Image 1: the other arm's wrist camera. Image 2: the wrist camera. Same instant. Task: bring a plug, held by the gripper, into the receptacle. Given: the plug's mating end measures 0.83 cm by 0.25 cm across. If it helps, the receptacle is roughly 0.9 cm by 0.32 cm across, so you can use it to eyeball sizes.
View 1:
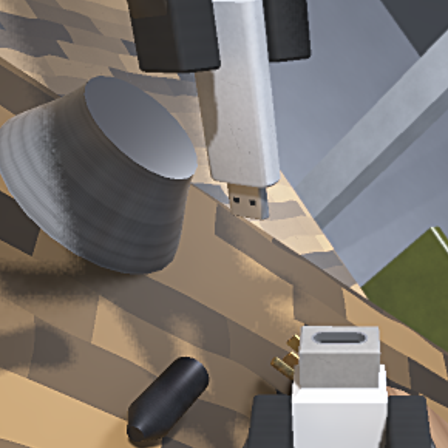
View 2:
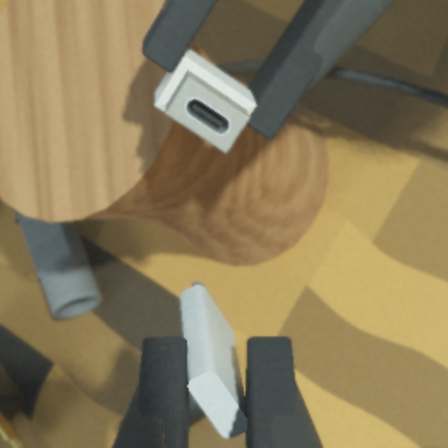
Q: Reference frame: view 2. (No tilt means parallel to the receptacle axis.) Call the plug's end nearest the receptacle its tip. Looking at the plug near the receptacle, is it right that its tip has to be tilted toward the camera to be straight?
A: No
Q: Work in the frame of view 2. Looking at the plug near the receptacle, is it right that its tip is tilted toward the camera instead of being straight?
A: Yes
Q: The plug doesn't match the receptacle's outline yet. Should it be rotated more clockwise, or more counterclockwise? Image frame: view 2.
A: It should be rotated more counterclockwise.
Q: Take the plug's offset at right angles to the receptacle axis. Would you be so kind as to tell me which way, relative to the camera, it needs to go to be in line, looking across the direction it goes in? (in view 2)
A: Toward the camera
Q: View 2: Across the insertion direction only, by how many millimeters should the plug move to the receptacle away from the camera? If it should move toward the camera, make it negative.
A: -32.5 mm
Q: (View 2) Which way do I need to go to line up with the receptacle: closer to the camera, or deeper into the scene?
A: Closer to the camera.
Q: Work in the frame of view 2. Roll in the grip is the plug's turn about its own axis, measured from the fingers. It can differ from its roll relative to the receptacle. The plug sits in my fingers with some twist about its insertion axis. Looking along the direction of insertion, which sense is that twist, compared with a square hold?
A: Counterclockwise
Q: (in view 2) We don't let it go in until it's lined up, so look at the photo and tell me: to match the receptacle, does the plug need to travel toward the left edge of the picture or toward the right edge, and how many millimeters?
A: Toward the right edge, 5.0 mm
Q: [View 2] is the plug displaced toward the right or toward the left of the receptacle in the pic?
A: toward the left
